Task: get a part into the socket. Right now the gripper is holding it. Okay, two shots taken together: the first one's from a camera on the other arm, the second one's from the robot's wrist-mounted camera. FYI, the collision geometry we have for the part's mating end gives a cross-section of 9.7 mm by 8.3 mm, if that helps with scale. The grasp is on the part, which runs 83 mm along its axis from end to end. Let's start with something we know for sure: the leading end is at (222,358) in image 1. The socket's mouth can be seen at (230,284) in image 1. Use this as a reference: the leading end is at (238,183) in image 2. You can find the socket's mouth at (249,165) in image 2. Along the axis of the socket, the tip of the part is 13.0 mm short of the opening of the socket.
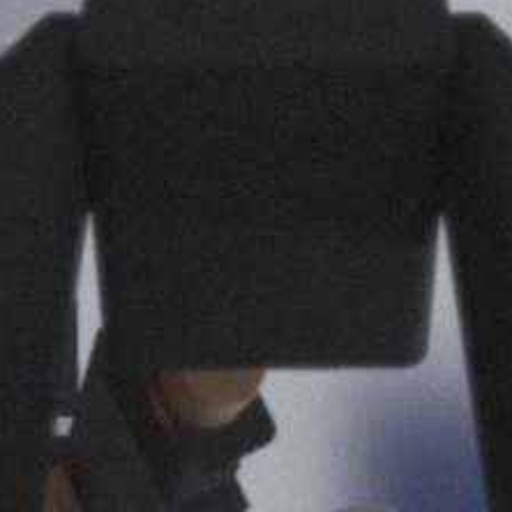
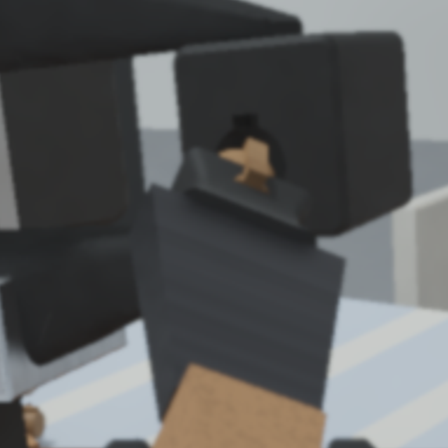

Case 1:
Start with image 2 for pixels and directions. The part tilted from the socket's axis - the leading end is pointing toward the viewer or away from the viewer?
Away
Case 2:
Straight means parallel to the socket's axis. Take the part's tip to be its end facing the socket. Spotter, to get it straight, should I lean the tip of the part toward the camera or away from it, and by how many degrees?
Toward the camera, 18°
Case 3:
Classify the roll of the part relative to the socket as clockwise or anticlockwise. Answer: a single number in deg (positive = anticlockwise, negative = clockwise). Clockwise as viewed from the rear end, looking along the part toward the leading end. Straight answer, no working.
-32
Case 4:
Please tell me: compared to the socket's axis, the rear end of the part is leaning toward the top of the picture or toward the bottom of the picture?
Down
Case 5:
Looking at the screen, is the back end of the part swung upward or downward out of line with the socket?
downward
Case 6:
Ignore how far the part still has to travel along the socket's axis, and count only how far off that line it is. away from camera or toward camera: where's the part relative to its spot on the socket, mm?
toward camera, 4 mm
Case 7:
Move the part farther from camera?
Yes
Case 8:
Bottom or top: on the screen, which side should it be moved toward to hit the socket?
top
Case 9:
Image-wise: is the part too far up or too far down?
Too far down
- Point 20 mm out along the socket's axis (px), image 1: (233,450)
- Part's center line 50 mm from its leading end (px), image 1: (95,505)
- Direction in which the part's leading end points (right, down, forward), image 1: [0.32, -0.56, -0.76]
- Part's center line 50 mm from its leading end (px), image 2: (238,432)
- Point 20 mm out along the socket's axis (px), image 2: (177,184)
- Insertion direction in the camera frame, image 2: [0.39, -0.26, 0.89]
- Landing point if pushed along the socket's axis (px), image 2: (280,171)
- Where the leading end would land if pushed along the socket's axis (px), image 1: (219,248)
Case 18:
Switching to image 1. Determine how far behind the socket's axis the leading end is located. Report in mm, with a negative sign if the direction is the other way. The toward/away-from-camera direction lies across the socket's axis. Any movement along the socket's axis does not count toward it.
4
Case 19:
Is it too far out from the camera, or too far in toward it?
Too far out from the camera, 4 mm.
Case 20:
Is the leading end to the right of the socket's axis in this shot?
No
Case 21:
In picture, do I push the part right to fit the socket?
Yes
